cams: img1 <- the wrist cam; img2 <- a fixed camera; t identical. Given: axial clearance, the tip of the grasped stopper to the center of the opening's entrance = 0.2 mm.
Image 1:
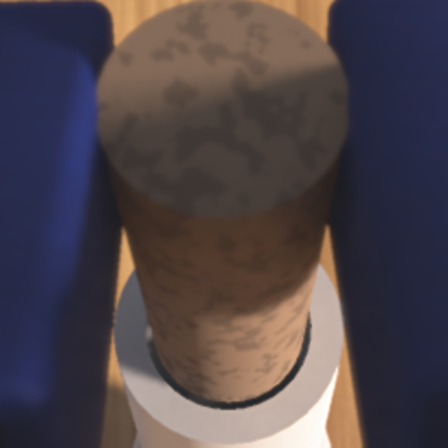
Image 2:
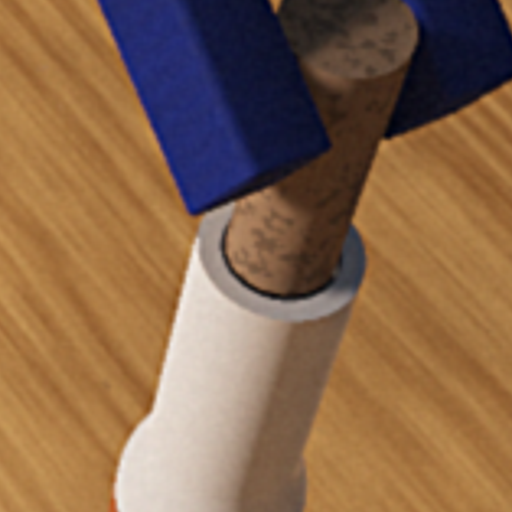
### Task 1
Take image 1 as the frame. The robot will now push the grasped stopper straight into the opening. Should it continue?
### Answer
Yes. It's lined up and straight, so guide it straight in.
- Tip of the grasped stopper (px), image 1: (228, 325)
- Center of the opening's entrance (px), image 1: (228, 325)
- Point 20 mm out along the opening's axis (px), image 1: (225, 227)
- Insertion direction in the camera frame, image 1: [0.01, 0.57, 0.82]
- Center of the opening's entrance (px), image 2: (281, 251)
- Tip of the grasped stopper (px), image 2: (281, 249)
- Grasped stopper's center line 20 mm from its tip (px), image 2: (314, 136)
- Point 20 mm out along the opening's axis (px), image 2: (315, 138)
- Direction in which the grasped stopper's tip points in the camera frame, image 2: [-0.12, 0.53, 0.84]
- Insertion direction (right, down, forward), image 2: [-0.12, 0.52, 0.84]
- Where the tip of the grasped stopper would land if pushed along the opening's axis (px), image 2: (281, 250)
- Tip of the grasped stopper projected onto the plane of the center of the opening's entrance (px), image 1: (228, 326)
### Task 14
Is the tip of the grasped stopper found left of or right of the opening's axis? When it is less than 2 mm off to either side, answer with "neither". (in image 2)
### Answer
neither
